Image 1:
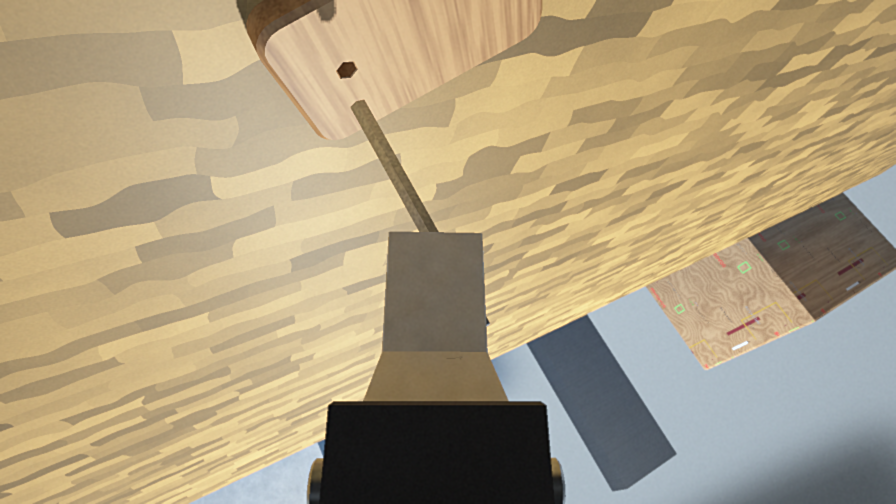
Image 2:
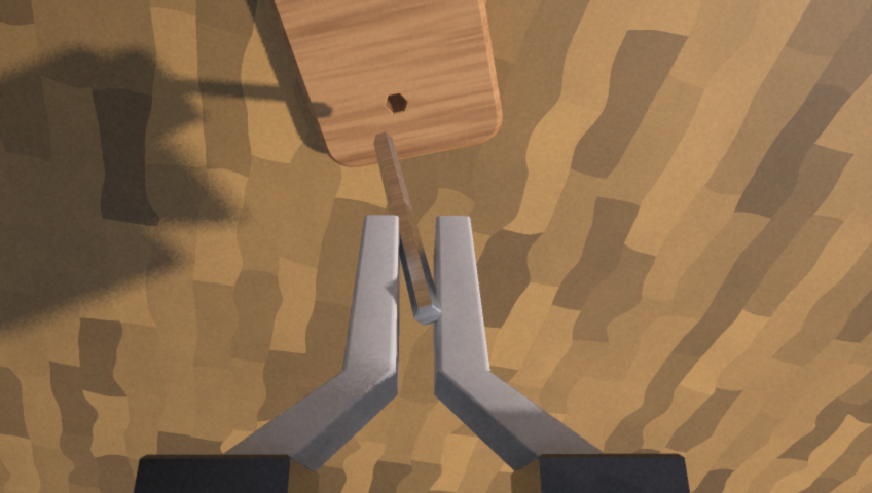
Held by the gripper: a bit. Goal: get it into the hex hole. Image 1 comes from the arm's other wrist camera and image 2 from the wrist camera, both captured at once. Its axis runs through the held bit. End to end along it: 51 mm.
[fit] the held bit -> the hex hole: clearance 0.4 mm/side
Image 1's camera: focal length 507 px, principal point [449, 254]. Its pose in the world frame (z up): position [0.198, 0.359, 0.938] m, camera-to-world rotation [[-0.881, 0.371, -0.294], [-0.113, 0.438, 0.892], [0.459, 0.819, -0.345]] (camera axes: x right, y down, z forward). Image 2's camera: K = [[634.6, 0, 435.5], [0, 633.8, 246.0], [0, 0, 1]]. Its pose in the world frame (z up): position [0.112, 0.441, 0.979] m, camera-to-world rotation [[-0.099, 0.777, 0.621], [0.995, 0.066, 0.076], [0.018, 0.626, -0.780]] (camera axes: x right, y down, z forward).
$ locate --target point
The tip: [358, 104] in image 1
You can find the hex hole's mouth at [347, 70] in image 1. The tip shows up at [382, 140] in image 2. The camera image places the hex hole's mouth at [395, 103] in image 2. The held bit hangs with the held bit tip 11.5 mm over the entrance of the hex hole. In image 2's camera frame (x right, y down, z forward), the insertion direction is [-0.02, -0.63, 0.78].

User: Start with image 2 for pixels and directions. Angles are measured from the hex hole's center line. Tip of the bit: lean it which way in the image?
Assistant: Right
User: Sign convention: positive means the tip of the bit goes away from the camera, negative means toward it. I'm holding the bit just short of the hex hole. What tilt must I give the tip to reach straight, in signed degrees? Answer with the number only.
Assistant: -3
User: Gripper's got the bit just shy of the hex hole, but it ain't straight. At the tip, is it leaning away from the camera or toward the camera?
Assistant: Away
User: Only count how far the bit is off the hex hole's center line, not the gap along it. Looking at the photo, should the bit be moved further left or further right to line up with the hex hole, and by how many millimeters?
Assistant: Further right, 2.0 mm
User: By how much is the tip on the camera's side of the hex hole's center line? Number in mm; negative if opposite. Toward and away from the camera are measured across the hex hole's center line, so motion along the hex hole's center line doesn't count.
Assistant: -2.3
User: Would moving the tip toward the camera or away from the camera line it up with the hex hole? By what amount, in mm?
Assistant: toward, 2.3 mm
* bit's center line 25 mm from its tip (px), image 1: [416, 209]
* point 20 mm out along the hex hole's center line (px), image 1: [385, 139]
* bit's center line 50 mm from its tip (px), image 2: [427, 311]
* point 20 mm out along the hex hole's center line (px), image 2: [392, 153]
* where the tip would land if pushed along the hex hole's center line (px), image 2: [385, 112]
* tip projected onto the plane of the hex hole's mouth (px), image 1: [336, 65]
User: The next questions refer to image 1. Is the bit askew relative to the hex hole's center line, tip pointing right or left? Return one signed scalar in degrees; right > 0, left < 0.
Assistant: 0
